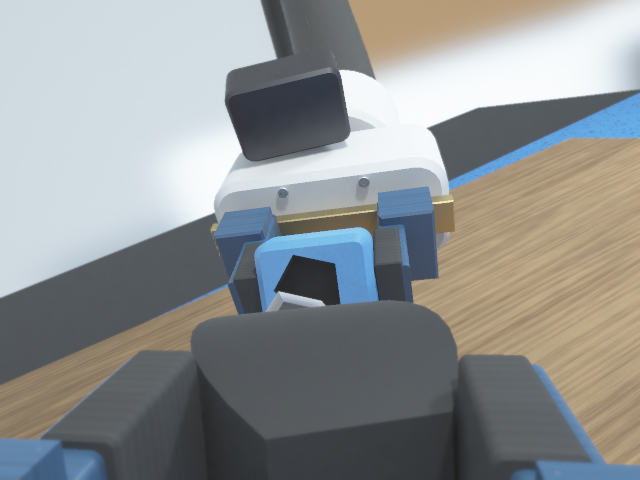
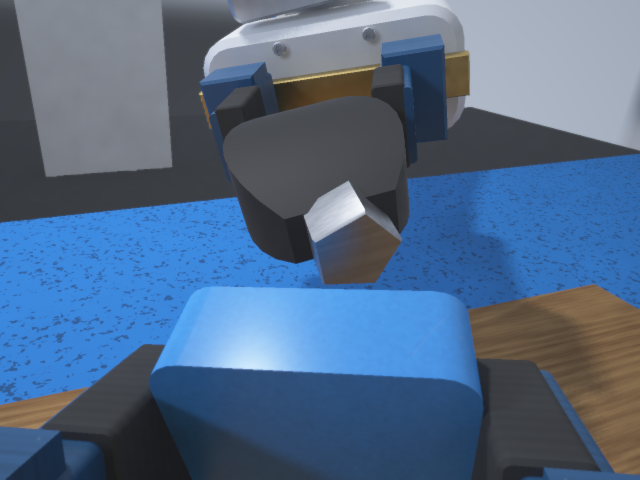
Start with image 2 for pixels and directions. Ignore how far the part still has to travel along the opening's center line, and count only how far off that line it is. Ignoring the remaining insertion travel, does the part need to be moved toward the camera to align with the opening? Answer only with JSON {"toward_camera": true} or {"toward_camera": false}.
{"toward_camera": true}
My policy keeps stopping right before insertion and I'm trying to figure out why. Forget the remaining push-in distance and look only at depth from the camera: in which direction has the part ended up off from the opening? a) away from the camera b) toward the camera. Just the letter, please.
a
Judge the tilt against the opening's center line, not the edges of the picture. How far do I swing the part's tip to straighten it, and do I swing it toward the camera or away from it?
2.2°, away from the camera
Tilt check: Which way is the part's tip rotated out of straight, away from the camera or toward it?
The tip is rotated 2.2° toward the camera.
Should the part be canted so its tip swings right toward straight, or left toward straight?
Left
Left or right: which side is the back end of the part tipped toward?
Left
